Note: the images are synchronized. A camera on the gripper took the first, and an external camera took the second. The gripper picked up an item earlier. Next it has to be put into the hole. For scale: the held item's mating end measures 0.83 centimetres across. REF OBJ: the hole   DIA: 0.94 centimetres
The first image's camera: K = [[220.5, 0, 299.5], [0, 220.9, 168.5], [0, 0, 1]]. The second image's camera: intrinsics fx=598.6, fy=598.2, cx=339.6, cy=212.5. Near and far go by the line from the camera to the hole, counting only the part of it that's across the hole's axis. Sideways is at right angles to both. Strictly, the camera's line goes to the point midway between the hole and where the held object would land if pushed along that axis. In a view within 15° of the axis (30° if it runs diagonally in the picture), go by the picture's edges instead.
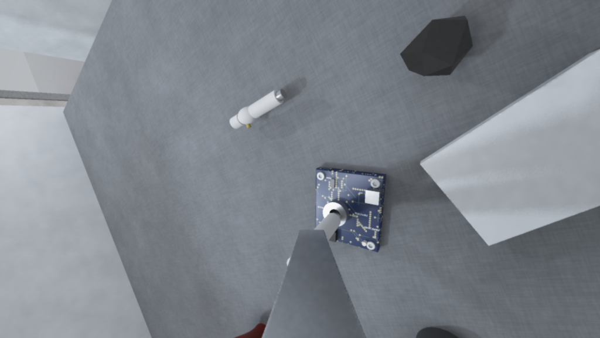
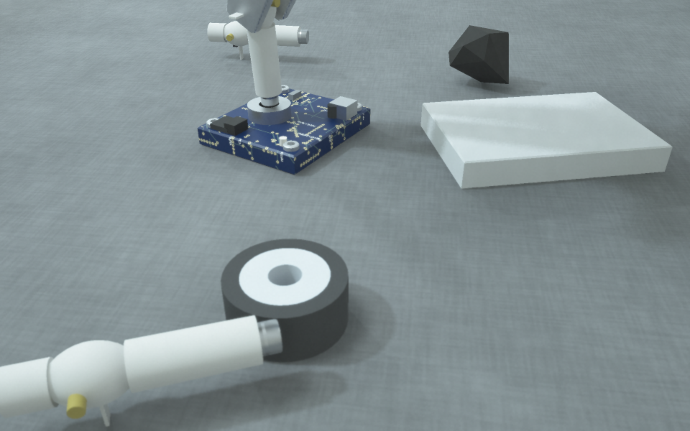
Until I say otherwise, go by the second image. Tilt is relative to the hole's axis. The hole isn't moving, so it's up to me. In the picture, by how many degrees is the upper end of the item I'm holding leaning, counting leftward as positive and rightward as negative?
3°
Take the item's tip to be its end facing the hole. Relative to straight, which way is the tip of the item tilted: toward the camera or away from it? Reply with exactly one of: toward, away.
away
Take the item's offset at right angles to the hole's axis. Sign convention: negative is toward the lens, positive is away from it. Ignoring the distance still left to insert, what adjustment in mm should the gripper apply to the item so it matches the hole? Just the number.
2.0
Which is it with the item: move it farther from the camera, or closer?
Move it farther from the camera, 2.0 mm.
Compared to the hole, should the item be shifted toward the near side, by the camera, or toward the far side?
Toward the far side, 2.0 mm.
